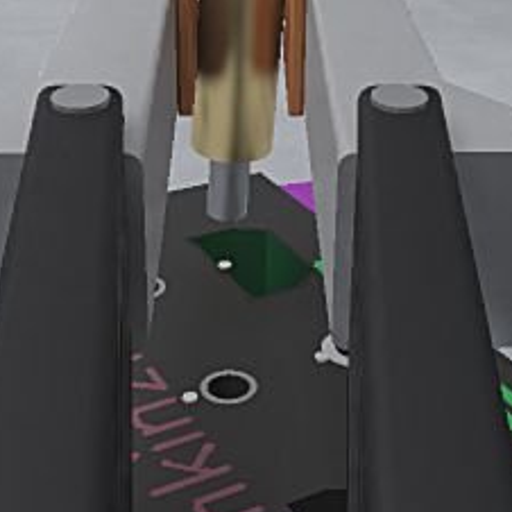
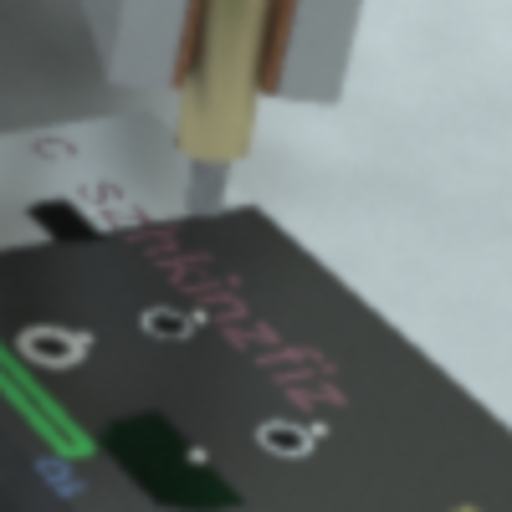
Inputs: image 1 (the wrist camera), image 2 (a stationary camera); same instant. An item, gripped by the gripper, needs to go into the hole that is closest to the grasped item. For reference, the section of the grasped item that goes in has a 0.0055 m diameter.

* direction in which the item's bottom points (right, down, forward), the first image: [-0.08, 0.93, 0.35]
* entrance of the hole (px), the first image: (228, 387)
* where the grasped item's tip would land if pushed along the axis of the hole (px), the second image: (173, 342)
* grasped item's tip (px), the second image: (203, 212)
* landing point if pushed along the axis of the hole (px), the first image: (226, 366)
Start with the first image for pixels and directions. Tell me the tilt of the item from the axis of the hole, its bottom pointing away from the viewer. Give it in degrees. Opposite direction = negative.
4
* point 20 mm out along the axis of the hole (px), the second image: (193, 214)
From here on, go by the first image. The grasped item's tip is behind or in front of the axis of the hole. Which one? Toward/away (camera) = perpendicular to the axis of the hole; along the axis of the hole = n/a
behind
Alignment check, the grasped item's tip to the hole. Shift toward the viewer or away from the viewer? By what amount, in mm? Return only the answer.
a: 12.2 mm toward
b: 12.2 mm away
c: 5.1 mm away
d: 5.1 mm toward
d
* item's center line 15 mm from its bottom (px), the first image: (233, 117)
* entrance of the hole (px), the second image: (167, 324)
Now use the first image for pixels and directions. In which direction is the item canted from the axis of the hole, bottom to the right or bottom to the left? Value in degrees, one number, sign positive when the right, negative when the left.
-4
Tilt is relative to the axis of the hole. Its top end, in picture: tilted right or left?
right
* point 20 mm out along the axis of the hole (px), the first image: (228, 256)
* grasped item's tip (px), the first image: (226, 216)
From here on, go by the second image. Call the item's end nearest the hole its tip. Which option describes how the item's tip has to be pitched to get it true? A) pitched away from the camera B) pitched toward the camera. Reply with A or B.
A
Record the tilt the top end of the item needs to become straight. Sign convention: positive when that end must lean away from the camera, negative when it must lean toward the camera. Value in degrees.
-3°
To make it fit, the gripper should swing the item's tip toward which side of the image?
Left
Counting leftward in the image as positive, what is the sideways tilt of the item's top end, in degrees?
5°
